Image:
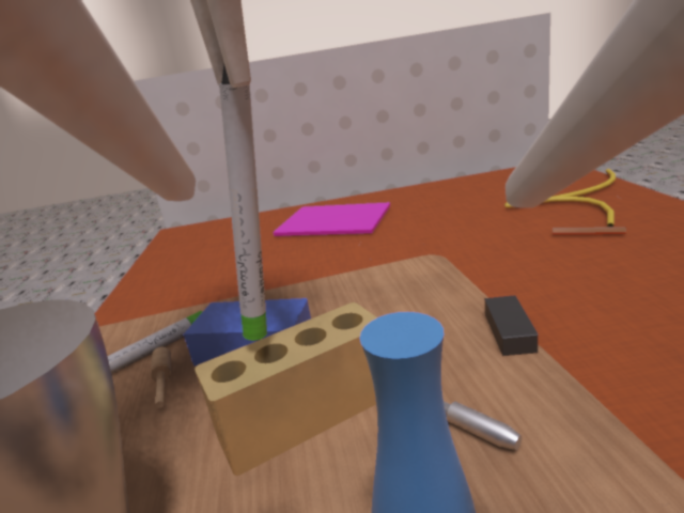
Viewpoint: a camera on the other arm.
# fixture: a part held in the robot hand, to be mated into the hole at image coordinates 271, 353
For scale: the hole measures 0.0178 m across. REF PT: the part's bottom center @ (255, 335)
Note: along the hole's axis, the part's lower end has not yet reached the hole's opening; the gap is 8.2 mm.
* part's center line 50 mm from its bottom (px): (248, 247)
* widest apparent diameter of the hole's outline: 35 px
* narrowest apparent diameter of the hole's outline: 18 px
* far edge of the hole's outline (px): (268, 344)
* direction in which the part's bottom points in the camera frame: [0.00, 0.92, 0.39]
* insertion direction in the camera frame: [0.15, 0.91, 0.39]
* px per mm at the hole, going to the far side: 1.0
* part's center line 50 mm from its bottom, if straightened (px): (232, 248)
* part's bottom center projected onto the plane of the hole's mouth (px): (258, 348)
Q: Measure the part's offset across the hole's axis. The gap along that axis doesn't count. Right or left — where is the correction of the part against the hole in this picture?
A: Right
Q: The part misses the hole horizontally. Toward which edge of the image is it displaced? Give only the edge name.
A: left
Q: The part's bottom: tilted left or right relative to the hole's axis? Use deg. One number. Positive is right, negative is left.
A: -8
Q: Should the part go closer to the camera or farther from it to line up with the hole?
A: Closer
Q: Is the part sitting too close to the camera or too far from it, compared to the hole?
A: Too far
